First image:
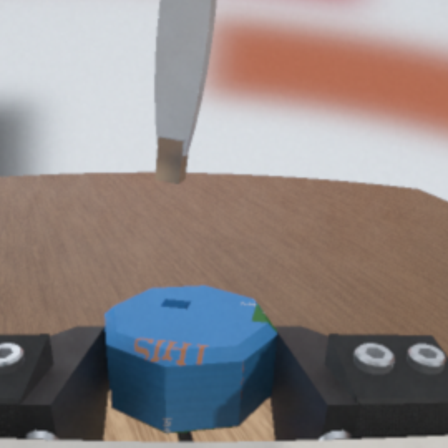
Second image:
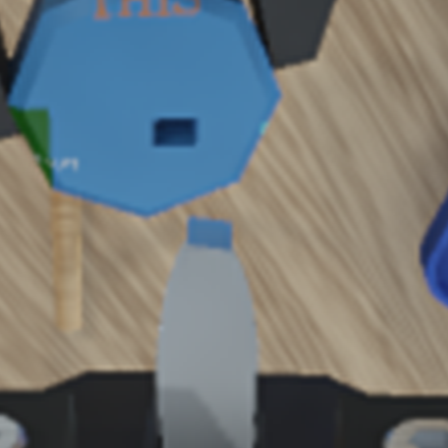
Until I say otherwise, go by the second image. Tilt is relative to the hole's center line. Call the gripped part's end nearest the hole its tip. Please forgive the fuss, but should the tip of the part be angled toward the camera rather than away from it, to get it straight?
Yes

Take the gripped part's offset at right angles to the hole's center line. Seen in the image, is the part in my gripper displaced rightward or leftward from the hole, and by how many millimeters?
Rightward, 1.2 mm

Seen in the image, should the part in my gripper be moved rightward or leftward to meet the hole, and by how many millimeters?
Leftward, 1.2 mm

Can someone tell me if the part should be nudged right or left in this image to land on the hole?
It should be nudged left.

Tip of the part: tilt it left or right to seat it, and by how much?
Left by 5.3°

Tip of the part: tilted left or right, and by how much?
Right by 5.3°
